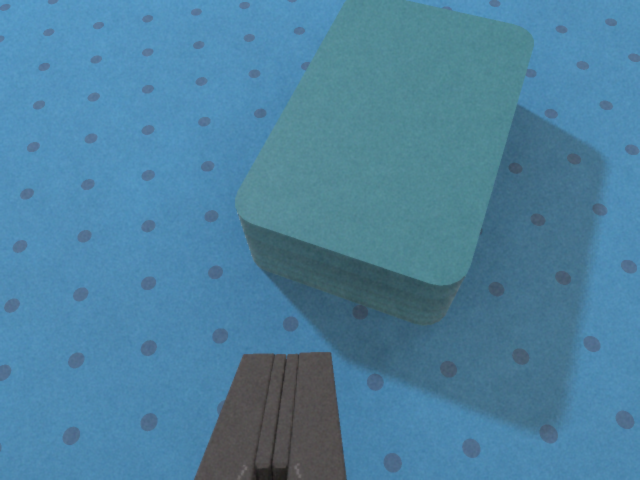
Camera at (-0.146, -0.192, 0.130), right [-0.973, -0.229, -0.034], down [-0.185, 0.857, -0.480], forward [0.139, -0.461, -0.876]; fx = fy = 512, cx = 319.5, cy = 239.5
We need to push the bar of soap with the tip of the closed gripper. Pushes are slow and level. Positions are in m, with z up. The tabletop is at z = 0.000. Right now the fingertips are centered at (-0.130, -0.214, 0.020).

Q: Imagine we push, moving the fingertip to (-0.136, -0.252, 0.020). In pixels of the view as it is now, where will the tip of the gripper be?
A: (348, 238)

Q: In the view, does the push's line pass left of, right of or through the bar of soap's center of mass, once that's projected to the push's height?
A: Through it

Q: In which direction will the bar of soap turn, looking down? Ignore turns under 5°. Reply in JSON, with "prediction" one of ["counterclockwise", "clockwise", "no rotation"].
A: {"prediction": "no rotation"}
